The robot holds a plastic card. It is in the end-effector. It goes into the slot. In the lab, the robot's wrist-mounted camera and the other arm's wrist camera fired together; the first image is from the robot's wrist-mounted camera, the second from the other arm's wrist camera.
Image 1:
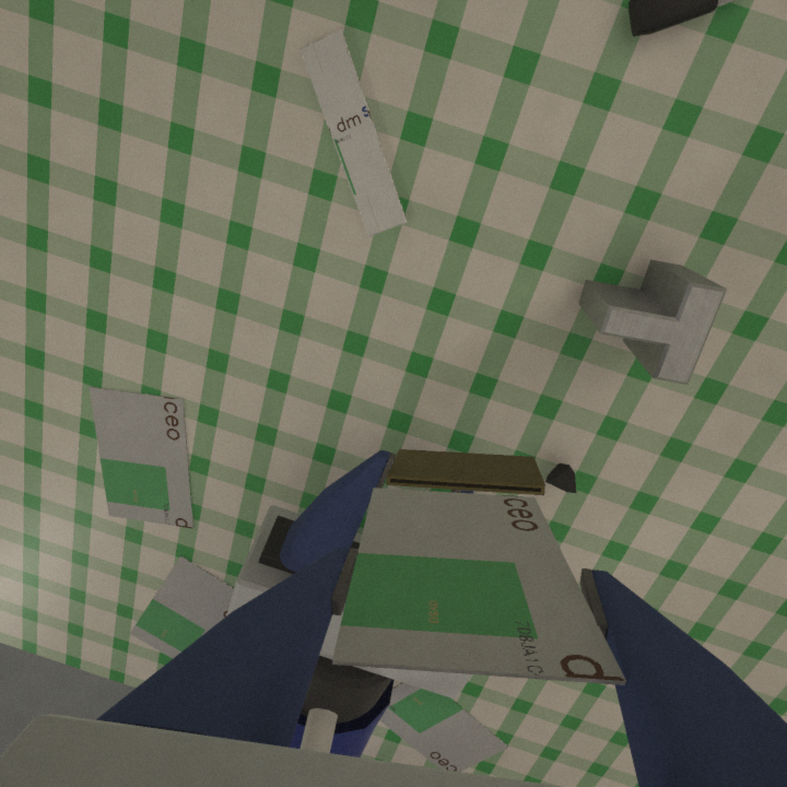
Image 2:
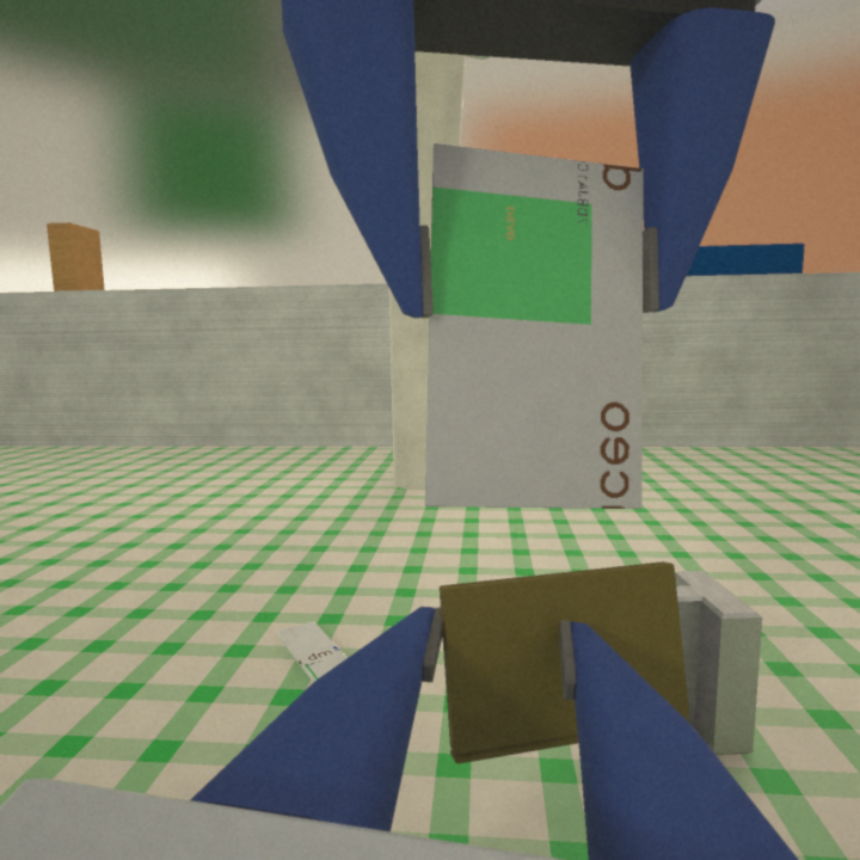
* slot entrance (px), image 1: (464, 485)
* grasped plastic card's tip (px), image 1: (453, 493)
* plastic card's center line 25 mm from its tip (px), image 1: (457, 526)
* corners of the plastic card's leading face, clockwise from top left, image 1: (377, 487), (530, 496), (530, 499), (377, 490)
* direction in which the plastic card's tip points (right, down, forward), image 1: [0.05, -0.21, 0.98]
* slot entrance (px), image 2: (559, 573)
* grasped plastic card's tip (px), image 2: (536, 507)
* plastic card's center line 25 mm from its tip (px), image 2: (538, 403)
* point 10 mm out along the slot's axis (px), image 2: (556, 530)
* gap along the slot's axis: 16 mm
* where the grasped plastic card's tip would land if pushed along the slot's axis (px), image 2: (542, 574)
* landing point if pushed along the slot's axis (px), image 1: (454, 479)
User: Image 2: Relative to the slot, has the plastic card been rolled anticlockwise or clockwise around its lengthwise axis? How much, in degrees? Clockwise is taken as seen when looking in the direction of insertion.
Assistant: 1° clockwise
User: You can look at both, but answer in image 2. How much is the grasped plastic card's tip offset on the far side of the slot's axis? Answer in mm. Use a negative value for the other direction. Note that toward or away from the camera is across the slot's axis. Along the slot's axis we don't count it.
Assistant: 1
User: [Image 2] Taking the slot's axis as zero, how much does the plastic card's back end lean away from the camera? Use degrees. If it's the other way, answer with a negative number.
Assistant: -1
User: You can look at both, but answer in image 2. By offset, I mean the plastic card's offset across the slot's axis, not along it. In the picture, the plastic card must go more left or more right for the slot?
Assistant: More right
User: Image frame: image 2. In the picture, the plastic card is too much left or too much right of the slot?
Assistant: Too much left
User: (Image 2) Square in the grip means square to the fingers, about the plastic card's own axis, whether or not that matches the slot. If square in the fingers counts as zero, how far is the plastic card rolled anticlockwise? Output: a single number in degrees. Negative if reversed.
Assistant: -1
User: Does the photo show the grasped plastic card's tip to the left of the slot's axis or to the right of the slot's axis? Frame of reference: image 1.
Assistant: left
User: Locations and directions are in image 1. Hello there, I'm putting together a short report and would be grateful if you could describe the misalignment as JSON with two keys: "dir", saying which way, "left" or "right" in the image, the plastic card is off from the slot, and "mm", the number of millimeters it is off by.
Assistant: {"dir": "left", "mm": 4}
